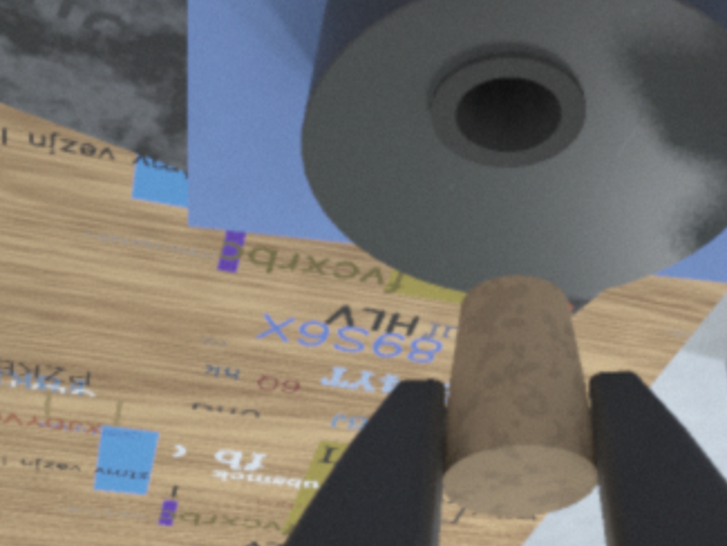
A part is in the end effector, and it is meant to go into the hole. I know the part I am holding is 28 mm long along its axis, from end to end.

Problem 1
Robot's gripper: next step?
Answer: It's lined up and straight, so slide it straight in.
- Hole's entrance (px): [508, 115]
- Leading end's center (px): [514, 307]
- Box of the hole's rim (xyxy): [455, 77, 561, 152]
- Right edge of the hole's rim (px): [561, 114]
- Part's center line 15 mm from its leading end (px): [517, 395]
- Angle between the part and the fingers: 25°
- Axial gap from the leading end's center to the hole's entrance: 42.9 mm
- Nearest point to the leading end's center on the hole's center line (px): [514, 307]
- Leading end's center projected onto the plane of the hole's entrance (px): [508, 115]
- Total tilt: 0°
